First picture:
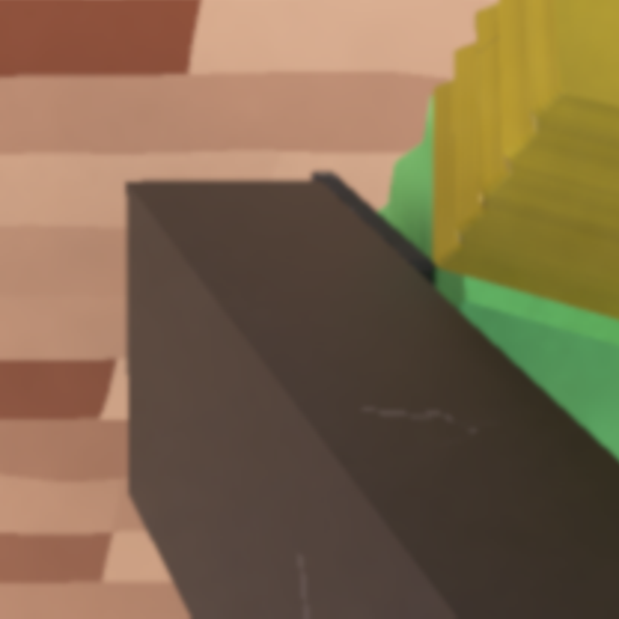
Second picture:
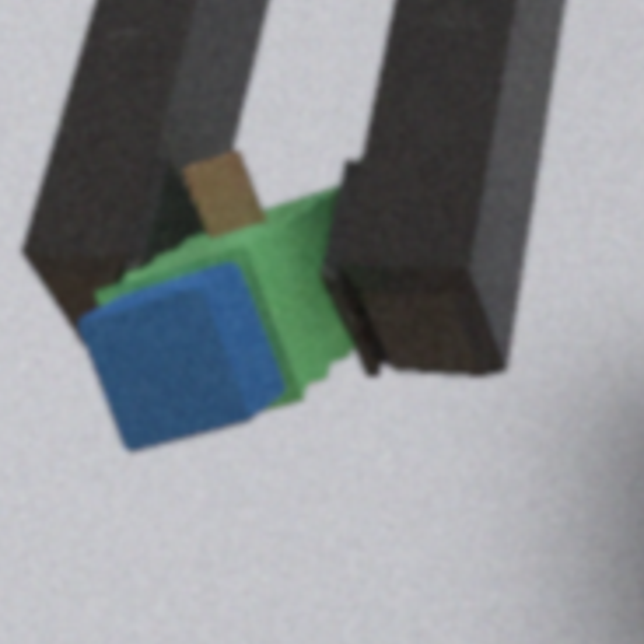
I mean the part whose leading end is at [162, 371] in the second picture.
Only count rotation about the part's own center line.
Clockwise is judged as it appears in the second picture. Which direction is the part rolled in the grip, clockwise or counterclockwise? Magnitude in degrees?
counterclockwise, 19°

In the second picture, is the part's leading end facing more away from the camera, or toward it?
toward

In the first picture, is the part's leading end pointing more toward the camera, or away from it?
away
